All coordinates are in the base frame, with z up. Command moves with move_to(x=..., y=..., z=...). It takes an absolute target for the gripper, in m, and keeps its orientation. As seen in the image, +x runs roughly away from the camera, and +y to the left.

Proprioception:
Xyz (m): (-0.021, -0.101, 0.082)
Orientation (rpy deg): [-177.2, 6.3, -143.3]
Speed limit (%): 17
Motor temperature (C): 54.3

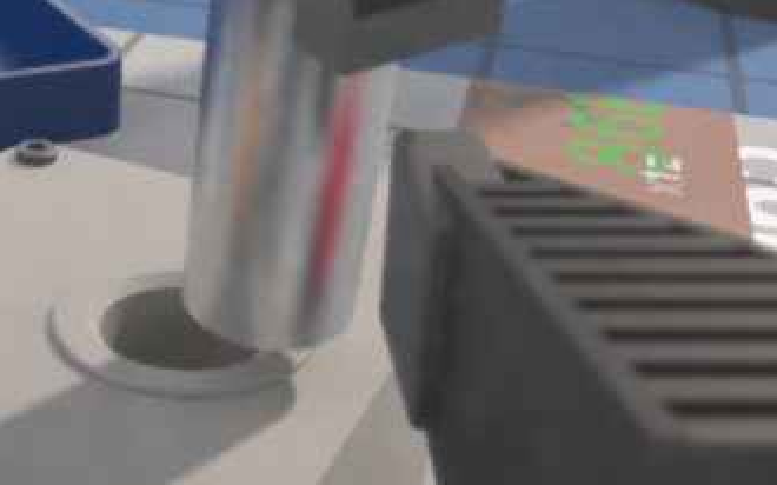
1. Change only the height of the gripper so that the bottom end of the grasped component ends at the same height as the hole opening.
move_to(x=-0.021, y=-0.101, z=0.075)

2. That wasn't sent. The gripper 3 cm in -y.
move_to(x=-0.021, y=-0.131, z=0.082)
